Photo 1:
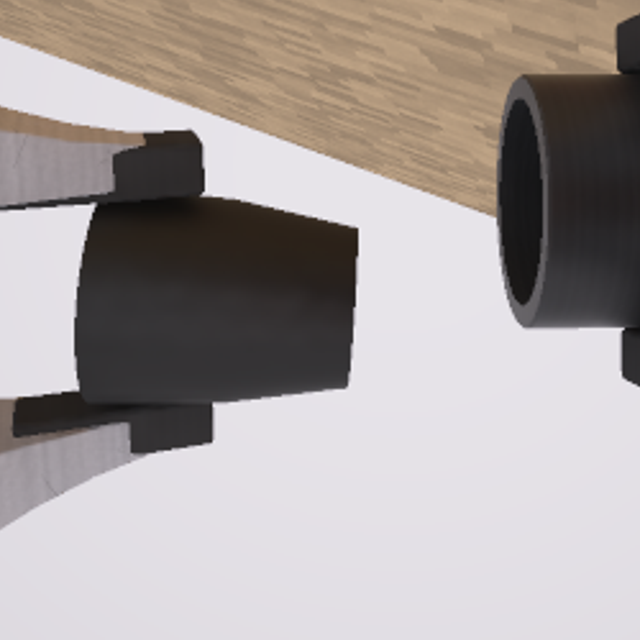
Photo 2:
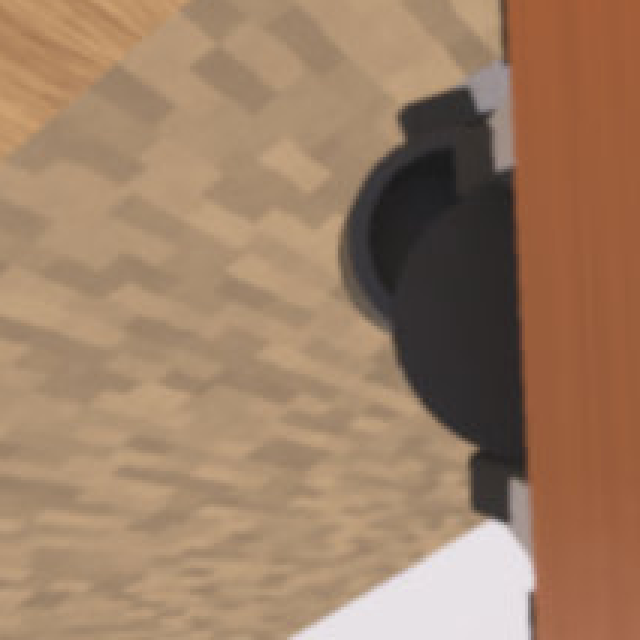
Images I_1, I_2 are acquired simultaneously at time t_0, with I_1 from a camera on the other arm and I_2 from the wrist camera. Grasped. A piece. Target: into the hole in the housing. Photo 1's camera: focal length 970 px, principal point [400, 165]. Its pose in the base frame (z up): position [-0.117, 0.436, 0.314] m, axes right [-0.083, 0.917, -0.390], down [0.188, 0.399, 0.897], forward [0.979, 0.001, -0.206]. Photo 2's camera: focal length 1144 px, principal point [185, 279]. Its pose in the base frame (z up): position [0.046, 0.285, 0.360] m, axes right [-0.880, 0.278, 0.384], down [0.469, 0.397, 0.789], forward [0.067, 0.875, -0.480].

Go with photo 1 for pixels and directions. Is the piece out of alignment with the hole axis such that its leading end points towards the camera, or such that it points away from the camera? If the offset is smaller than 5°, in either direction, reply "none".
none
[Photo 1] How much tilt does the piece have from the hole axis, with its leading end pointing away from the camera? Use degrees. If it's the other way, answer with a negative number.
0
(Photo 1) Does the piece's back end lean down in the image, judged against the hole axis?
no
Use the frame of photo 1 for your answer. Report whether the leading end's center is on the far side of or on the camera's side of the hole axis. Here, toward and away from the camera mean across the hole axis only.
far side
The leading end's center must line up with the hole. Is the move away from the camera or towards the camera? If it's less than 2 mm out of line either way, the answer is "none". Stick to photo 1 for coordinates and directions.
towards
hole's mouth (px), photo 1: [519, 201]
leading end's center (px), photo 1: [352, 306]
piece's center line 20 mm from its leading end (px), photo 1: [211, 298]
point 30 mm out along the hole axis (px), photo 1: [304, 203]
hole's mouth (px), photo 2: [461, 237]
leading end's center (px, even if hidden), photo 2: [490, 337]
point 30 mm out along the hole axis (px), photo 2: [493, 220]
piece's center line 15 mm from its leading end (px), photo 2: [506, 330]
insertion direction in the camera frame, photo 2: [0.09, 0.04, 0.99]
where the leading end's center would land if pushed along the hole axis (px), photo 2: [465, 334]
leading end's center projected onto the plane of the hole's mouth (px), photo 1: [513, 303]
